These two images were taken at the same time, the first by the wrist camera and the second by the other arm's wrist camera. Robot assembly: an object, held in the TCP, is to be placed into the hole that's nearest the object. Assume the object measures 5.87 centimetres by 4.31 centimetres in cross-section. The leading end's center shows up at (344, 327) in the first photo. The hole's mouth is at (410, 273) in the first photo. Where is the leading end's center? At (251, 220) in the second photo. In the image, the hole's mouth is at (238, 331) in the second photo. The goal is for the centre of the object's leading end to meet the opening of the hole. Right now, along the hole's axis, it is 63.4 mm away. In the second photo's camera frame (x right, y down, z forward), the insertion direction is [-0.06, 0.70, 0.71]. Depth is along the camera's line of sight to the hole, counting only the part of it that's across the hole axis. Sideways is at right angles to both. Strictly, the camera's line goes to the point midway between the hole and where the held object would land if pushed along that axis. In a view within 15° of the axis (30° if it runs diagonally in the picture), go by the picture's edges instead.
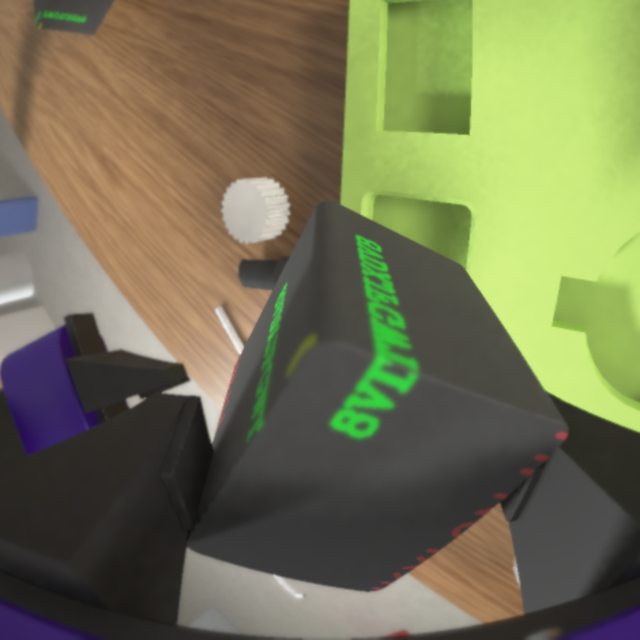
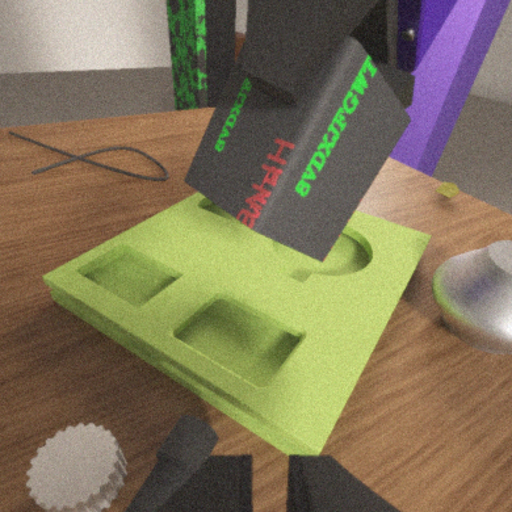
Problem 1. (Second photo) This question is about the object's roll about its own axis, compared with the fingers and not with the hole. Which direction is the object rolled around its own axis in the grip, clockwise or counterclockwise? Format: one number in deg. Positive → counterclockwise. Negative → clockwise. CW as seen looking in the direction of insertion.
-27
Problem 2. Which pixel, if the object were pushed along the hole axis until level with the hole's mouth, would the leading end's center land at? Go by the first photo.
(427, 274)
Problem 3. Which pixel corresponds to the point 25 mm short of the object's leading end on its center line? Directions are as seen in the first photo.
(349, 388)
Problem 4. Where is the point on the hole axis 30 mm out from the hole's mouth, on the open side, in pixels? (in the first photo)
(376, 293)
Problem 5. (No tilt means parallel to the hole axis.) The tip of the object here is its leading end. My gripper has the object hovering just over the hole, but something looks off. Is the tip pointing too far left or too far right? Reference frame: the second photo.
Too far left.
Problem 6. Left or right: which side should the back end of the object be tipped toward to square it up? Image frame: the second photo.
Left
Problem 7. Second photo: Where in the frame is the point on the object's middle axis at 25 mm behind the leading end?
(281, 163)
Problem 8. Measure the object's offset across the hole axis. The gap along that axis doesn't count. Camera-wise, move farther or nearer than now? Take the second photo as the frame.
Nearer
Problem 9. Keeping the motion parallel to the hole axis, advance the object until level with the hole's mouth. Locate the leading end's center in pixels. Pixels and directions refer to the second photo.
(244, 323)
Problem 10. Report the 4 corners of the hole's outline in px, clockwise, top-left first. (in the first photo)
(366, 193), (471, 206), (452, 354), (357, 329)
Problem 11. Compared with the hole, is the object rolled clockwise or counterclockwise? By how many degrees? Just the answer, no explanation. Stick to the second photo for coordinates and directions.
27° clockwise
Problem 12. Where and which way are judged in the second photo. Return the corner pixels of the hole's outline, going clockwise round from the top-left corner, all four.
(169, 331), (219, 288), (305, 331), (263, 388)
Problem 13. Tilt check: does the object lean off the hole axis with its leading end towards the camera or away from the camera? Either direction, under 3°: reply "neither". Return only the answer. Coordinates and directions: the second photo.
towards
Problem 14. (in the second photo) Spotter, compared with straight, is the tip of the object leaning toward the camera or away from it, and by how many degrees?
Toward the camera, 25°
